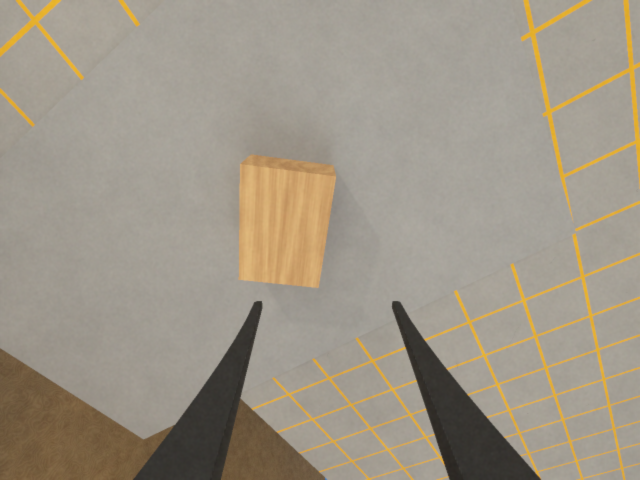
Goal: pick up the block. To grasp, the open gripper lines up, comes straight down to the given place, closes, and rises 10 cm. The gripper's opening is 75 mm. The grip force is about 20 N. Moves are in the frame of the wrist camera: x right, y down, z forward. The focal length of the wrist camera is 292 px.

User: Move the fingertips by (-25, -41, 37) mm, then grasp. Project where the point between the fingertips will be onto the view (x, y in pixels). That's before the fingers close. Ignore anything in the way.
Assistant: (290, 233)

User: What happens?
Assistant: It's held firmly, and lifts cleanly.

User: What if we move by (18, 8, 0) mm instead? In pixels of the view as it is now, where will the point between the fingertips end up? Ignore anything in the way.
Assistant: (359, 317)

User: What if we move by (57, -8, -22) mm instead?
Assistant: (441, 297)

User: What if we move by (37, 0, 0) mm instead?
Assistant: (391, 303)

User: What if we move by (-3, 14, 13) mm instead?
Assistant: (322, 322)

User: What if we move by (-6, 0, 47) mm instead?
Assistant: (318, 289)

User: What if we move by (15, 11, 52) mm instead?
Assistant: (346, 303)

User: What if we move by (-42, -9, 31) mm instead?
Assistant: (264, 281)

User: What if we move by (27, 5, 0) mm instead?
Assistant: (374, 312)
